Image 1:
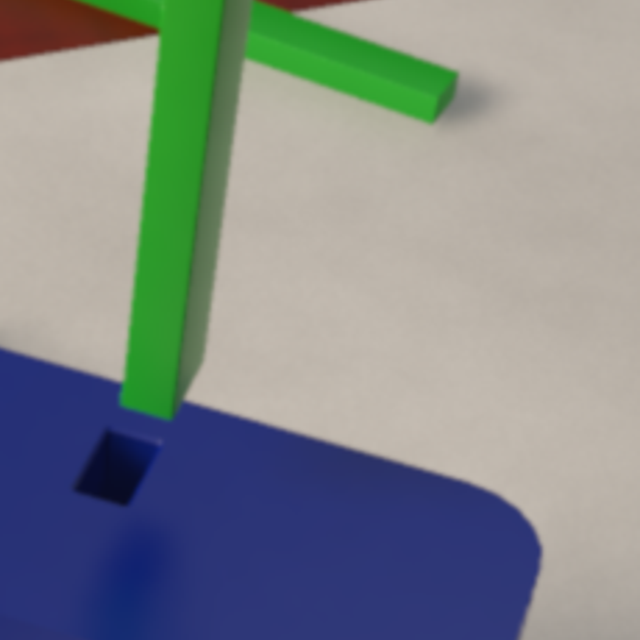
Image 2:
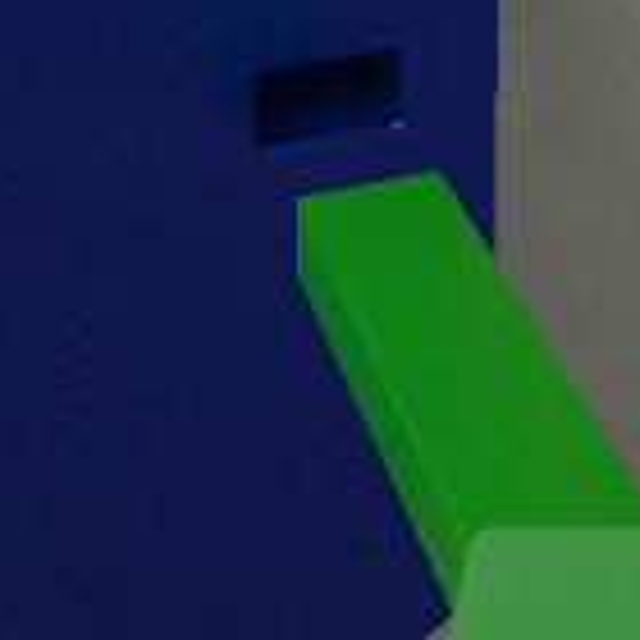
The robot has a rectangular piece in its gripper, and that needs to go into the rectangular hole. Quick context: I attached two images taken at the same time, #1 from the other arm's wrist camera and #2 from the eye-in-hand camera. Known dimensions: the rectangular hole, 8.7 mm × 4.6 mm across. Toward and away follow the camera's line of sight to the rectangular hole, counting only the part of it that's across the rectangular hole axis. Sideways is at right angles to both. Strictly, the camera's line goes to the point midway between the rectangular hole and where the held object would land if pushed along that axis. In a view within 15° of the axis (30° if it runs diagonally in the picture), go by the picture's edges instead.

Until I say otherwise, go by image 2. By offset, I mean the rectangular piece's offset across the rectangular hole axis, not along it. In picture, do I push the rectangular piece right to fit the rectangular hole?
Yes

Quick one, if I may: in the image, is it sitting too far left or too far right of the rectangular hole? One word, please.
left

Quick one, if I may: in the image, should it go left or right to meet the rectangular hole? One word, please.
right

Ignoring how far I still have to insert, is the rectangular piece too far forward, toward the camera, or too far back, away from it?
It's too far back.

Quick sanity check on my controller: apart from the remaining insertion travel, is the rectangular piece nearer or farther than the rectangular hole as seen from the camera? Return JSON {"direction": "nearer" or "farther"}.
{"direction": "farther"}

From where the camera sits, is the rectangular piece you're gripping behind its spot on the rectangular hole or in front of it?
Behind
